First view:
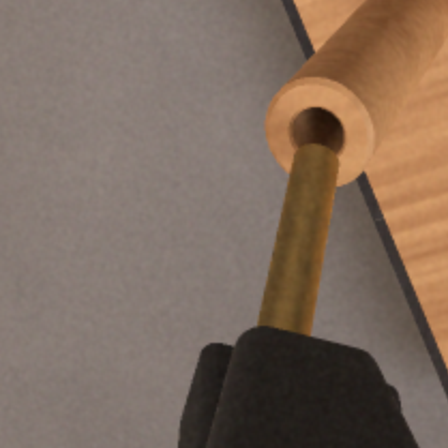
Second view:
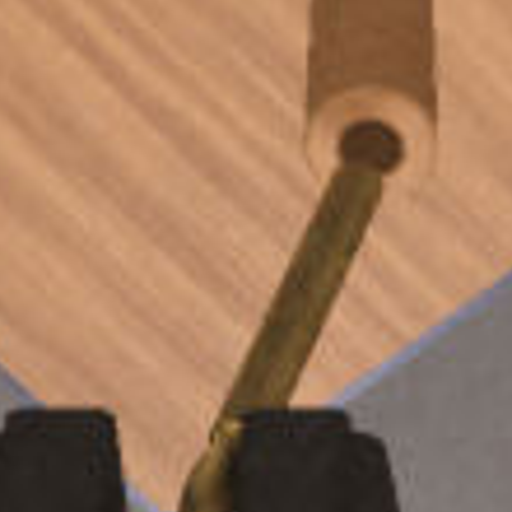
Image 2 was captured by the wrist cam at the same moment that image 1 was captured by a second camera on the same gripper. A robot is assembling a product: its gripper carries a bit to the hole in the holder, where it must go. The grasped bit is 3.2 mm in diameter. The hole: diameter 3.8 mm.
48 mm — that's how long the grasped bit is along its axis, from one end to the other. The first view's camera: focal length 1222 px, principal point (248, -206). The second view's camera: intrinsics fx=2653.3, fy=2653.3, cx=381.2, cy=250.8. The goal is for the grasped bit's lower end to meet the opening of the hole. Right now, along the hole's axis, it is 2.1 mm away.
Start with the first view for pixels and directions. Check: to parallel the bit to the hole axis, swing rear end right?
no
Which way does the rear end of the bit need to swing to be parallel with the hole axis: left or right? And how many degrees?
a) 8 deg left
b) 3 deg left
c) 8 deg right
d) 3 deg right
a
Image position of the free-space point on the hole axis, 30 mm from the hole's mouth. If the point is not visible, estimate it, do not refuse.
(137, 364)
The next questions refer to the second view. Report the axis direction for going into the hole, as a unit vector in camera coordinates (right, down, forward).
[0.00, -0.51, 0.86]
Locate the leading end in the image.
(359, 179)
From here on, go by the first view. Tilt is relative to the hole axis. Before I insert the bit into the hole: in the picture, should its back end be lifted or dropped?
Lifted
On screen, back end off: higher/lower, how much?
Lower, 20°
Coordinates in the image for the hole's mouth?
(317, 134)
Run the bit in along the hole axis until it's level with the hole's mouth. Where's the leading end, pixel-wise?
(325, 147)
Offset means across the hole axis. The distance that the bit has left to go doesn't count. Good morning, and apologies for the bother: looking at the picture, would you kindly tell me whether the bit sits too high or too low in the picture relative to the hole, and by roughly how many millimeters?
Too low, by 1 mm
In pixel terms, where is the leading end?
(316, 158)
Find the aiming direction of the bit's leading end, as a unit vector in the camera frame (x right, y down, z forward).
[0.18, -0.43, 0.88]
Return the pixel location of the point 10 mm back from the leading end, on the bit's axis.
(294, 274)
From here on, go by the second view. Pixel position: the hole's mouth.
(370, 150)
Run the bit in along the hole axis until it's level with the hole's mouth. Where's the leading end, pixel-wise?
(359, 162)
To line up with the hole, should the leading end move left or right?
right
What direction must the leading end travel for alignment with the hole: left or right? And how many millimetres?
right, 1 mm
